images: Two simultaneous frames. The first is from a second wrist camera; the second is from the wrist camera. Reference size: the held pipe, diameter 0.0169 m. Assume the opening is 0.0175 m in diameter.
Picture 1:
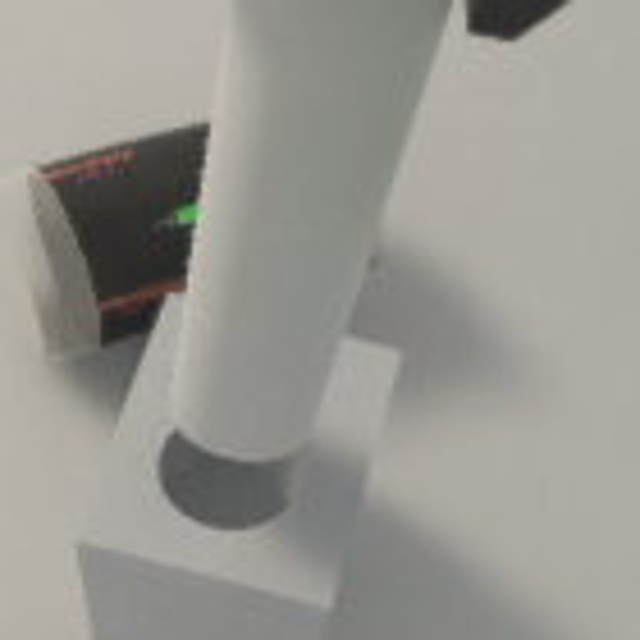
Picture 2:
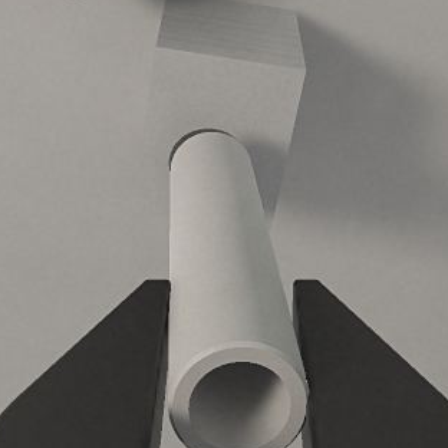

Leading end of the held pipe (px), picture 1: [243, 407]
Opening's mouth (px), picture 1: [228, 468]
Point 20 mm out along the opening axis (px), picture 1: [239, 381]
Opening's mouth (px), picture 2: [208, 164]
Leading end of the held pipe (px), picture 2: [211, 170]
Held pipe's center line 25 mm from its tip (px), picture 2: [216, 217]
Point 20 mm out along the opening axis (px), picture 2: [206, 213]
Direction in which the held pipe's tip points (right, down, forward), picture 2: [-0.07, -0.28, 0.96]
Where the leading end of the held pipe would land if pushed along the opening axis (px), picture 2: [212, 149]
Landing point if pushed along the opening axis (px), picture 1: [238, 446]
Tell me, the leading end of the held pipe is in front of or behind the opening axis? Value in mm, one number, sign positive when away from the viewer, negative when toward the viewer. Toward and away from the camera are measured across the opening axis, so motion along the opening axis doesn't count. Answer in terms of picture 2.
-3.6
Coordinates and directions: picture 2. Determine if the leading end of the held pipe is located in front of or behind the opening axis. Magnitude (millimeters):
3.6 mm in front
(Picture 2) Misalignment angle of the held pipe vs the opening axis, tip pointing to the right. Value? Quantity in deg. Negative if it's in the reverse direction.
-3
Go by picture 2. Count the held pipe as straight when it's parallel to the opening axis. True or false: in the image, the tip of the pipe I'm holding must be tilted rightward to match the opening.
True
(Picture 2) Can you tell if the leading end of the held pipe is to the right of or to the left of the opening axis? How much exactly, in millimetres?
0.6 mm right
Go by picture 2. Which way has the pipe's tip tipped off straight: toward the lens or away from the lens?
Away from the lens, by 10°.
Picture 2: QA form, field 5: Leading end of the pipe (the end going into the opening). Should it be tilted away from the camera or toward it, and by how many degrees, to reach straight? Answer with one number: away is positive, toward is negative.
-10°
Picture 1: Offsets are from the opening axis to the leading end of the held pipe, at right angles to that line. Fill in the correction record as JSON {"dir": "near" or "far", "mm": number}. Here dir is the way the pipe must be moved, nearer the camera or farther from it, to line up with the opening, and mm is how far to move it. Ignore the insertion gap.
{"dir": "near", "mm": 3.5}
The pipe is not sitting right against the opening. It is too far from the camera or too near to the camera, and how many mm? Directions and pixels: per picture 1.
Too far from the camera, by 3.5 mm.
